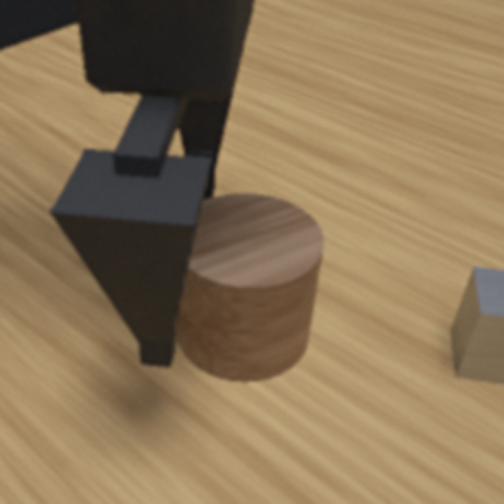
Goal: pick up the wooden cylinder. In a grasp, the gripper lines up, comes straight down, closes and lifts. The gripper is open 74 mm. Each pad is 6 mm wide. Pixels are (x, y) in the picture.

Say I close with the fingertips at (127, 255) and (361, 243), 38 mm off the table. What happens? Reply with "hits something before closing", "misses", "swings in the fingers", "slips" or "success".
success
